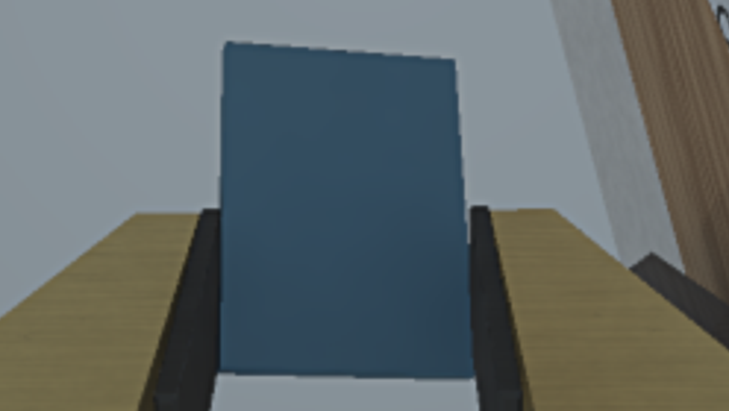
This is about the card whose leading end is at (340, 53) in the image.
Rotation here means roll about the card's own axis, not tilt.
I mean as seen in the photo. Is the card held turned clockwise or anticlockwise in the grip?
clockwise
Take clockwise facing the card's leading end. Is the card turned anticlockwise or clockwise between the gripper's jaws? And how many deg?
15° anticlockwise
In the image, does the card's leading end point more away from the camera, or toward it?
away
